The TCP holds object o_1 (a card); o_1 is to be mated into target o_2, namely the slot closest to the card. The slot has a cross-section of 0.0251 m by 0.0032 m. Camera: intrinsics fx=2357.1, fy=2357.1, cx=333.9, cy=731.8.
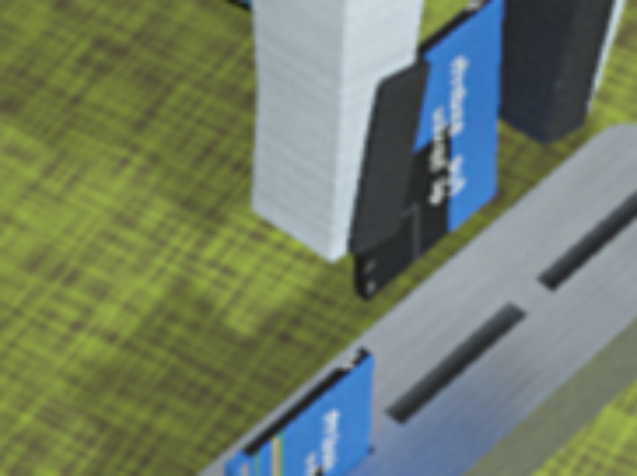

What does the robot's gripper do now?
Swing the card's tail end 3° right and 2° to the near side, pivoting on its lower end. Shift the card 5.4 mm right and 4.1 mm to the near side. Then guide it straight in.
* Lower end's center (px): [425, 244]
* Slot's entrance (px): [456, 362]
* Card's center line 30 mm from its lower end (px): [426, 59]
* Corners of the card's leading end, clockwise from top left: [354, 295], [481, 188], [494, 195], [367, 303]
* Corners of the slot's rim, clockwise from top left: [383, 412], [509, 301], [528, 314], [402, 426]
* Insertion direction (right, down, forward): [-0.02, 0.49, 0.87]
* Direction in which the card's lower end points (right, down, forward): [0.03, 0.53, 0.85]
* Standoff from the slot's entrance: 17.5 mm
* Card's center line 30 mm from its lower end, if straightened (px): [439, 68]
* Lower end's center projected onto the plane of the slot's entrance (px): [418, 334]
